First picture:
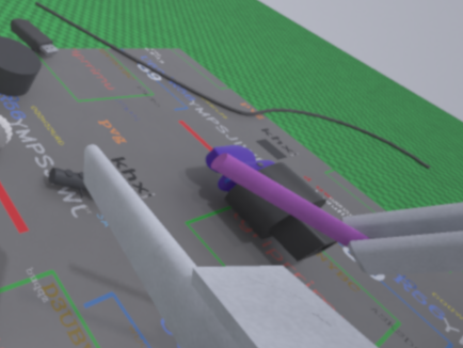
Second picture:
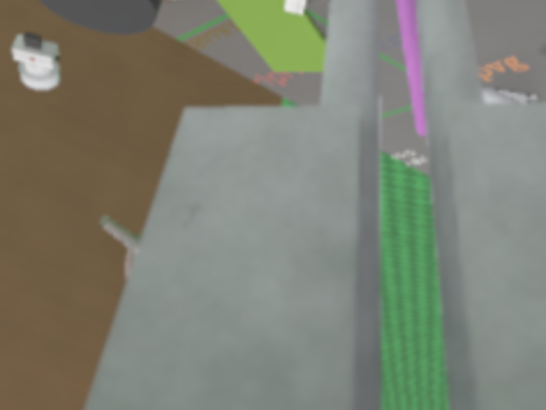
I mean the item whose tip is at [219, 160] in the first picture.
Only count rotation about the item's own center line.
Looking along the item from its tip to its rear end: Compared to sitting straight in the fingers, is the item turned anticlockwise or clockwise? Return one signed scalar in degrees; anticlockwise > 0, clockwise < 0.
20
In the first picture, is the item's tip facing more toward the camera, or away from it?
toward
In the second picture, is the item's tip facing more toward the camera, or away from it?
away
